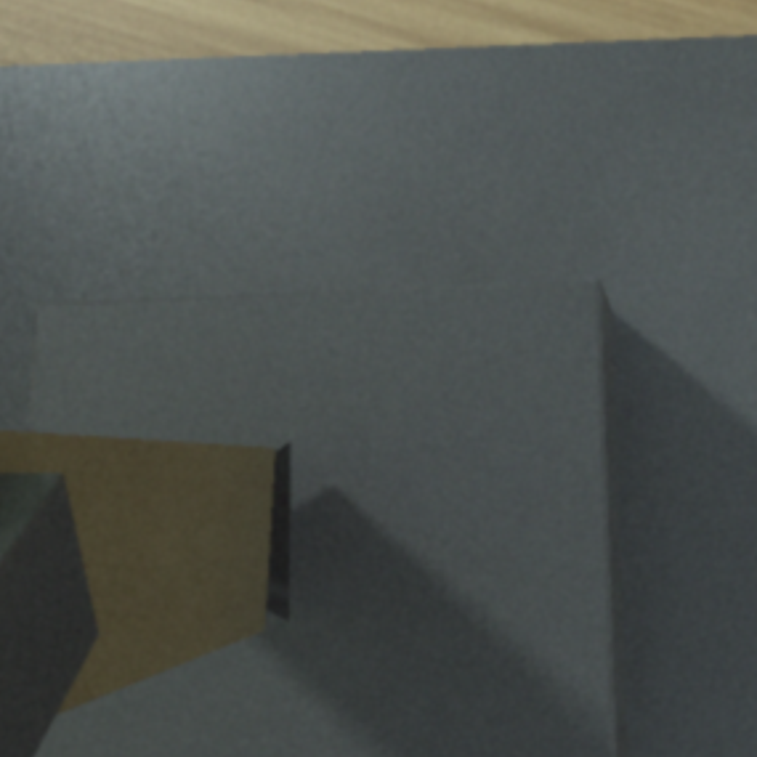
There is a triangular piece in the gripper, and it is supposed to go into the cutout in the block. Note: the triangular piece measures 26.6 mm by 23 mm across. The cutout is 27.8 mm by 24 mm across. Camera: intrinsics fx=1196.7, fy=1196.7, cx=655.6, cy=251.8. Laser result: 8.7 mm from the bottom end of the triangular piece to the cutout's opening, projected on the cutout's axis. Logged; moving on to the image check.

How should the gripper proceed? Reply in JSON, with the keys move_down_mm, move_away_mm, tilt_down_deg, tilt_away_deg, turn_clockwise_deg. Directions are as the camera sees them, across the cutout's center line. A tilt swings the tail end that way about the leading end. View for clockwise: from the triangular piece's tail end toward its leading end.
{"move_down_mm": -0.2, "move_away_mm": 0.1, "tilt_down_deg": 1, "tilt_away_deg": 1, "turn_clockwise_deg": -2}
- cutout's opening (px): (238, 532)
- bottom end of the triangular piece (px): (219, 537)
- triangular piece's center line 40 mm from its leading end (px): (96, 556)
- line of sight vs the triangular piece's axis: 20°
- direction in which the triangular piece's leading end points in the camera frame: [0.00, 0.18, 0.98]
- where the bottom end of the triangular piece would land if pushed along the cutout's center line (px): (240, 533)
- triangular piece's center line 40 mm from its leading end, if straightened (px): (92, 562)
